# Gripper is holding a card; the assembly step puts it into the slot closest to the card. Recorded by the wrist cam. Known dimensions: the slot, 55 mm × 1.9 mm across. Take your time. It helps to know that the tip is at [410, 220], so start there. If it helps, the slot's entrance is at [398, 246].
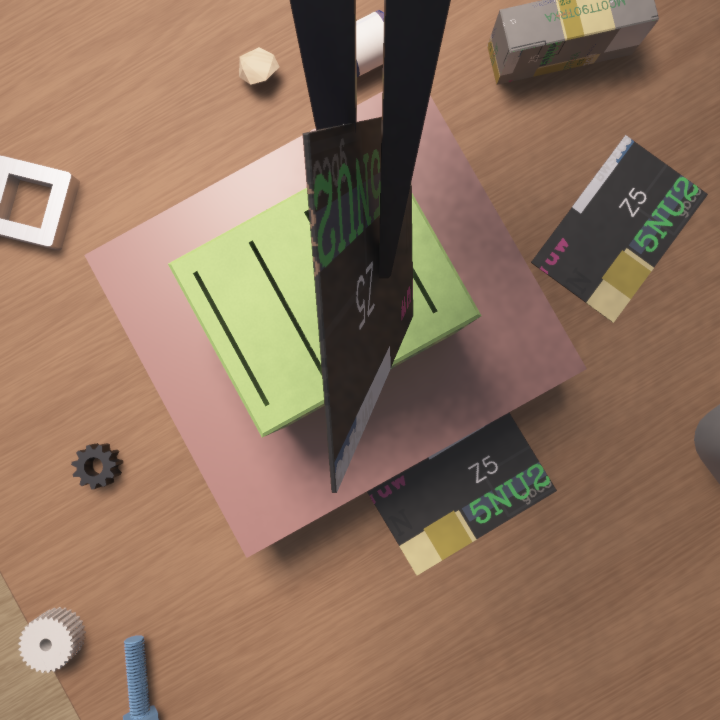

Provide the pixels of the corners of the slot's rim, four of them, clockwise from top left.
[359, 182], [364, 180], [437, 310], [432, 312]
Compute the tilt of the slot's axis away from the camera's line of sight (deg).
14°
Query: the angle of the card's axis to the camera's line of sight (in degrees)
14°
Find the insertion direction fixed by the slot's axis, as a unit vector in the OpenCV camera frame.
[0.01, 0.04, 1.00]
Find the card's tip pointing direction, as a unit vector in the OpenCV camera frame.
[0.22, -0.40, 0.89]
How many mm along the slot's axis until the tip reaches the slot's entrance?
Unclear when looking along the axis: probably 40 to 63 mm. A look from the side would help.
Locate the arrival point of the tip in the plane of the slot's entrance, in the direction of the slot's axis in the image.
[399, 263]
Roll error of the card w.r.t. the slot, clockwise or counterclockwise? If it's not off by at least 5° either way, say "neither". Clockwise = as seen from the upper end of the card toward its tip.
Clockwise
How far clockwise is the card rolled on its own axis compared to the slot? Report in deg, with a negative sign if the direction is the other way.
29
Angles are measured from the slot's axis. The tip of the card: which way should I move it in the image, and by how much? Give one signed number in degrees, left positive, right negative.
12°
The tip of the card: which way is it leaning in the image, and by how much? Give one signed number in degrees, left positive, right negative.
-12°
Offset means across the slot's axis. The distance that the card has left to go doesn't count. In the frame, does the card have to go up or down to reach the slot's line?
It has to go up in the frame.
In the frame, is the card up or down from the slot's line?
It's down from the line in the frame.
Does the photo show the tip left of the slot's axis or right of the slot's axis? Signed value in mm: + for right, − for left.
0.5
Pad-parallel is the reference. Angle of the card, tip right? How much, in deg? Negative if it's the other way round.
12
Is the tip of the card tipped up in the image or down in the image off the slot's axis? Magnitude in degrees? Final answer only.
Up, 26°
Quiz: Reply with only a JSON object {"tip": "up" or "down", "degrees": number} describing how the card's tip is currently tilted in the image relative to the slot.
{"tip": "up", "degrees": 26}
